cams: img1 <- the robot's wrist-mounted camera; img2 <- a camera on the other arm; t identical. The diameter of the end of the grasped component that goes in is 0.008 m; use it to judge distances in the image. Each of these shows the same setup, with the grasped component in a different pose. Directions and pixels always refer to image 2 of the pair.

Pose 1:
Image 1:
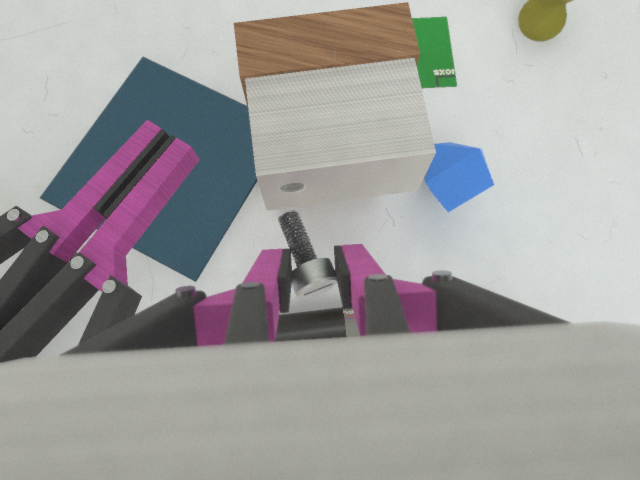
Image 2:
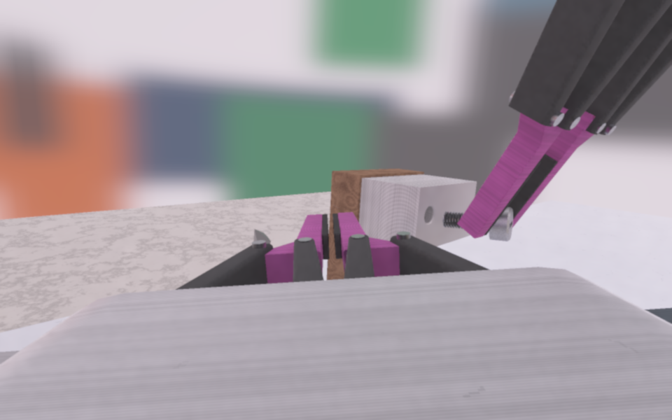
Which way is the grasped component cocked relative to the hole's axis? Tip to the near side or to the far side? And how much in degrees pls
12° to the near side
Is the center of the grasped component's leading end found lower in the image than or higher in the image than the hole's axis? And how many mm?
0.5 mm lower
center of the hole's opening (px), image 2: (429, 214)
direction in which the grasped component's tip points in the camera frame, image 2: [-0.85, -0.07, 0.53]

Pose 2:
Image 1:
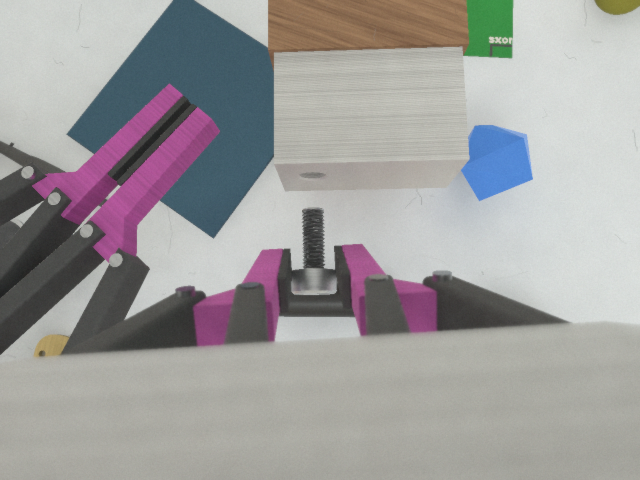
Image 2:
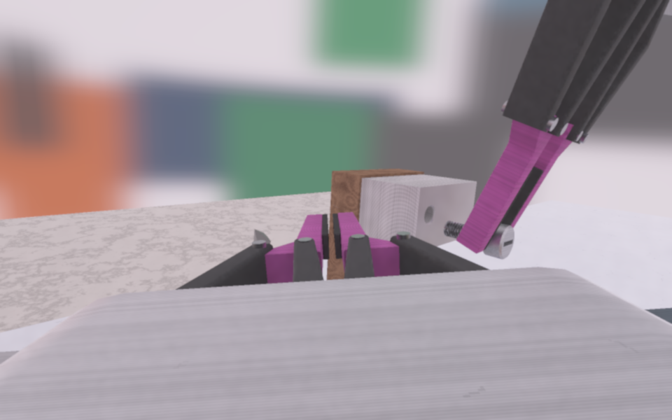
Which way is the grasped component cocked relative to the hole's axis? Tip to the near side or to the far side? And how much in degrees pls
0°
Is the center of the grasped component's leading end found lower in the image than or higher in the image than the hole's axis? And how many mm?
4.5 mm lower
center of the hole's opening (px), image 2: (429, 214)
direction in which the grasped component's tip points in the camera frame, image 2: [-0.70, -0.19, 0.69]

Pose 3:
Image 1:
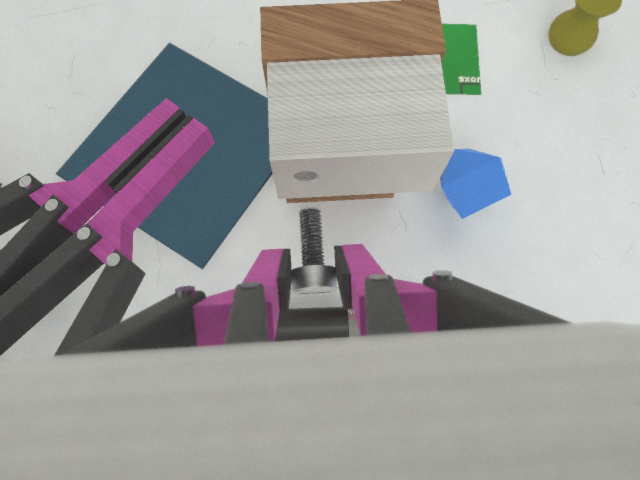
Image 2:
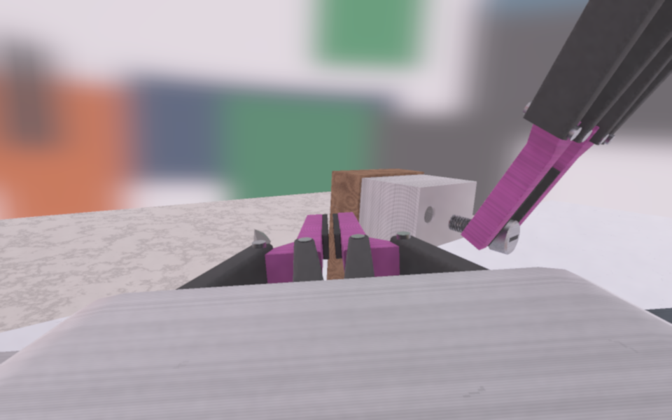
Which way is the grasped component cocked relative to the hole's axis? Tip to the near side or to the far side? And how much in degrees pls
1° to the near side
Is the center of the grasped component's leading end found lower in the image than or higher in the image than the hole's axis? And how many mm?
1.1 mm lower
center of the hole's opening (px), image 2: (429, 214)
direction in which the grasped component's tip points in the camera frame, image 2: [-0.70, -0.22, 0.68]

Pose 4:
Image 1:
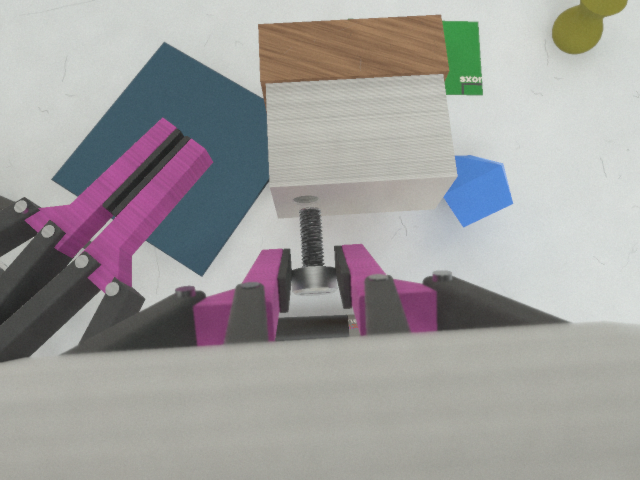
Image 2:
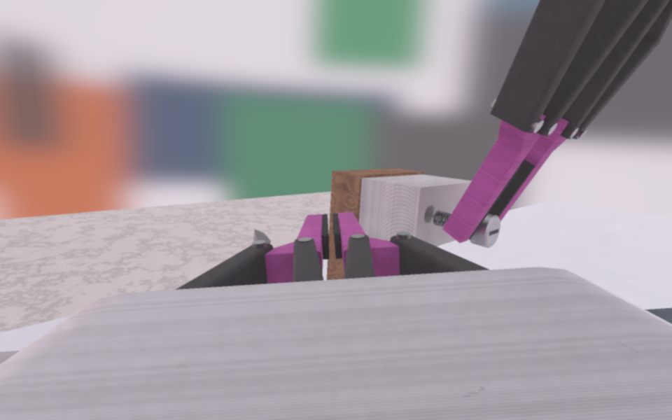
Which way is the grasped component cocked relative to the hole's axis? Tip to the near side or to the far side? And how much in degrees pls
0°
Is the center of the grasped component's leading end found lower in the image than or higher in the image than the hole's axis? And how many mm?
0.5 mm lower
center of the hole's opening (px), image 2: (429, 214)
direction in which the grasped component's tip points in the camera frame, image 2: [-0.69, -0.22, 0.69]
